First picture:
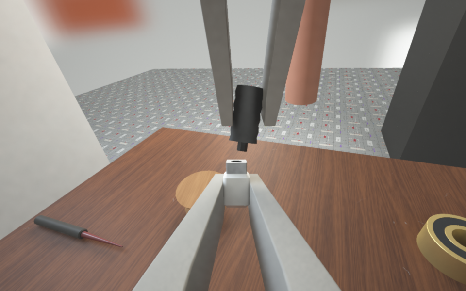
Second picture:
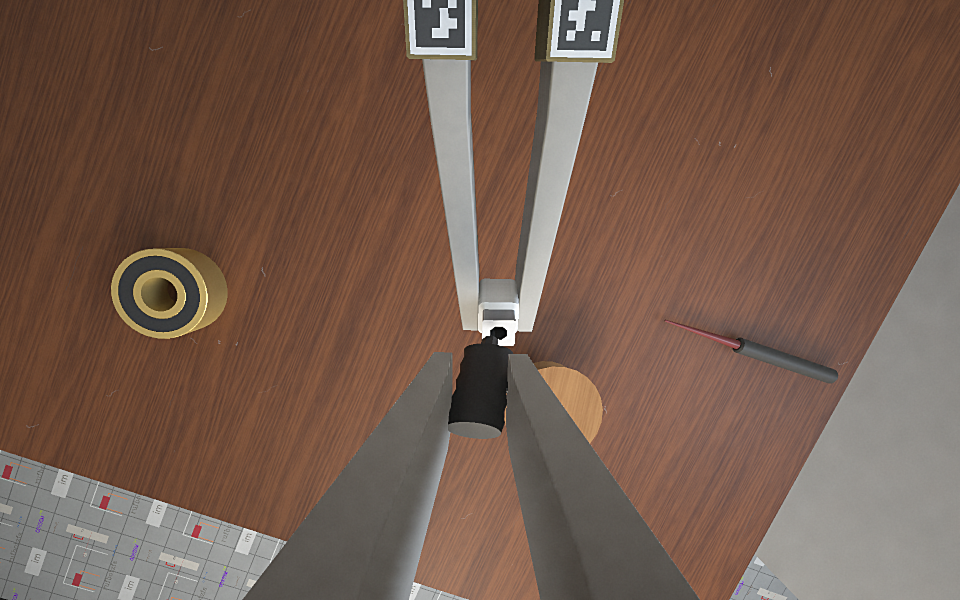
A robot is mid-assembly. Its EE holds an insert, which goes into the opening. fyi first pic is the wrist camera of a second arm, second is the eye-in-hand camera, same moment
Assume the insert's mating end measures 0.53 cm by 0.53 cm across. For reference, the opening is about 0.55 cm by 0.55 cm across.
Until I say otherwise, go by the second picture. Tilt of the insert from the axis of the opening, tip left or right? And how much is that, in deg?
Right, 7.7°

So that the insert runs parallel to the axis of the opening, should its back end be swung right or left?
Right

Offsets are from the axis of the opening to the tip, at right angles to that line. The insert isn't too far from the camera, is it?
No, it isn't.

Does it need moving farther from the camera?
Yes.

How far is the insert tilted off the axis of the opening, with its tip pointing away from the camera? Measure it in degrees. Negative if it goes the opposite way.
-0.1

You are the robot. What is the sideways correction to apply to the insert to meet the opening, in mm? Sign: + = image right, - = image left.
+3 mm

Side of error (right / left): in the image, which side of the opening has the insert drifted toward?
Left
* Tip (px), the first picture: (241, 150)
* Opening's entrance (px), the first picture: (236, 161)
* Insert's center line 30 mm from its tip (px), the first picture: (249, 94)
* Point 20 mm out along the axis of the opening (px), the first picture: (236, 124)
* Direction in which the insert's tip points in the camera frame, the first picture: [-0.13, 0.99, 0.08]
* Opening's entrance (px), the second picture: (498, 333)
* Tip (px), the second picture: (490, 341)
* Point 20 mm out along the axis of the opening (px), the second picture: (500, 378)
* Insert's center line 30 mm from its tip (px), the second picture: (475, 418)
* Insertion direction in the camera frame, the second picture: [0.01, -0.59, 0.81]
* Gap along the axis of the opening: 6 mm
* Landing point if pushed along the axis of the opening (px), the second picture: (490, 329)
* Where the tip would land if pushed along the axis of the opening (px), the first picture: (241, 161)
